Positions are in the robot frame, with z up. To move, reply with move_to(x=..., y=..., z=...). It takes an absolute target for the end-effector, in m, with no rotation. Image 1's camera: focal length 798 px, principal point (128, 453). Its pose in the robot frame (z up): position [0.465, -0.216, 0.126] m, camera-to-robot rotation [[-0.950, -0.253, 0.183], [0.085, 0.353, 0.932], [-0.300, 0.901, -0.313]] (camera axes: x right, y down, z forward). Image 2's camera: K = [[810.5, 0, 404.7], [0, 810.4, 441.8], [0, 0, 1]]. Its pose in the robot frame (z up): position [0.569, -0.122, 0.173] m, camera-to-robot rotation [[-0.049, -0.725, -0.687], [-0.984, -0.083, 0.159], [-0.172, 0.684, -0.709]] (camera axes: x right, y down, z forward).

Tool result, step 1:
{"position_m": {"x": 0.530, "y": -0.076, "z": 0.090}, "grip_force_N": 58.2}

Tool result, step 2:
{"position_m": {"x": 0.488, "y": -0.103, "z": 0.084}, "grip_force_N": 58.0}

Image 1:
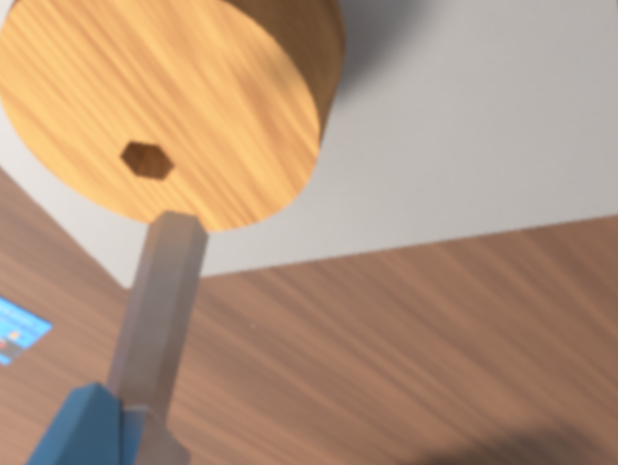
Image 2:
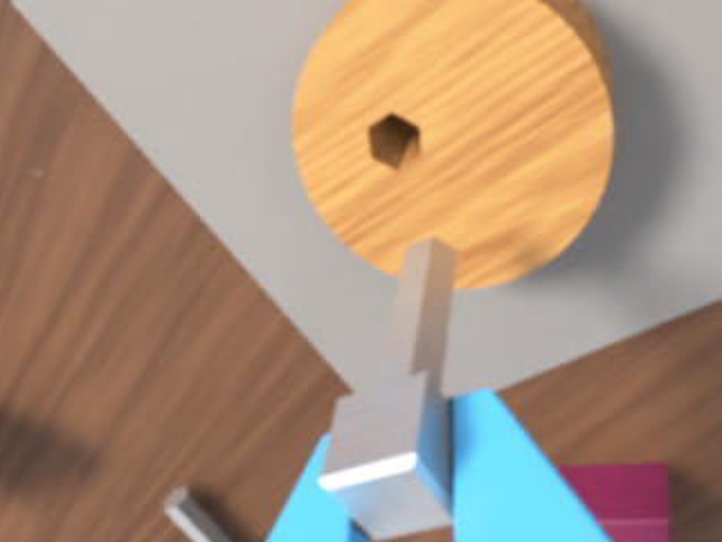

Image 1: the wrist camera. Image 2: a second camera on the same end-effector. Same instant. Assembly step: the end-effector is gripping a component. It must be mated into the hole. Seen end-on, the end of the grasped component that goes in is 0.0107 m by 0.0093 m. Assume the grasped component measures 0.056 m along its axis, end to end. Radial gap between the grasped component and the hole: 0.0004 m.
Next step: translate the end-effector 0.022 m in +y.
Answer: move_to(x=0.488, y=-0.081, z=0.084)
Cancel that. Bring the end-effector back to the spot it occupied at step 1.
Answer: move_to(x=0.530, y=-0.076, z=0.090)
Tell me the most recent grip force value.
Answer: 58.0 N
